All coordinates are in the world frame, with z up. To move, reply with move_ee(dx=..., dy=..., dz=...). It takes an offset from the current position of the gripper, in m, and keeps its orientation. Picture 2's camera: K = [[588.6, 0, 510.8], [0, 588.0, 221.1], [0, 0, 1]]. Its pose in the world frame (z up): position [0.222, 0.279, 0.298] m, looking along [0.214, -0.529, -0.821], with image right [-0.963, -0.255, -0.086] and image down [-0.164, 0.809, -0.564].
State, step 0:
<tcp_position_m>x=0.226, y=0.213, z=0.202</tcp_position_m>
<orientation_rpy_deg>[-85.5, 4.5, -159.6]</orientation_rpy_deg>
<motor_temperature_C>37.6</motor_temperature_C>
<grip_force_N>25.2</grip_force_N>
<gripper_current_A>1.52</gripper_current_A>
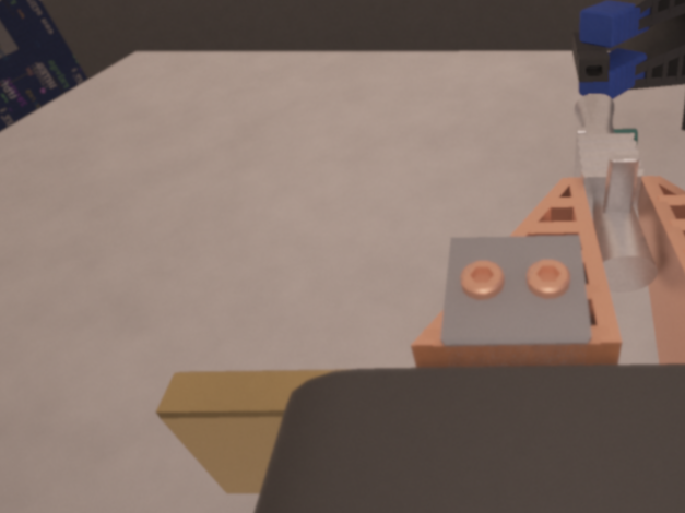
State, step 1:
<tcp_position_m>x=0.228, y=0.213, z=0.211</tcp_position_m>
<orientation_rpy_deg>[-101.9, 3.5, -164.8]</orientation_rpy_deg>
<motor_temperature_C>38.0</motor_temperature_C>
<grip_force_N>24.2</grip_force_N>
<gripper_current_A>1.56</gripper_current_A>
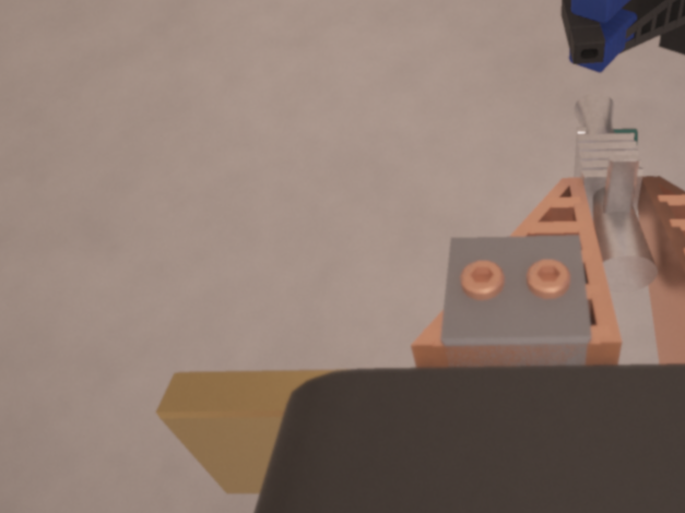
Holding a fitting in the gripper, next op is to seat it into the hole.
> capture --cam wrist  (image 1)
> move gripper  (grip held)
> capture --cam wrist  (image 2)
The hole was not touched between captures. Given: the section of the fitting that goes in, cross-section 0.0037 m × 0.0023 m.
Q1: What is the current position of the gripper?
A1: x=0.228, y=0.213, z=0.211
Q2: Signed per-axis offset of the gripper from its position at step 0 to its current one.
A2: x=0.002, y=0.000, z=0.009
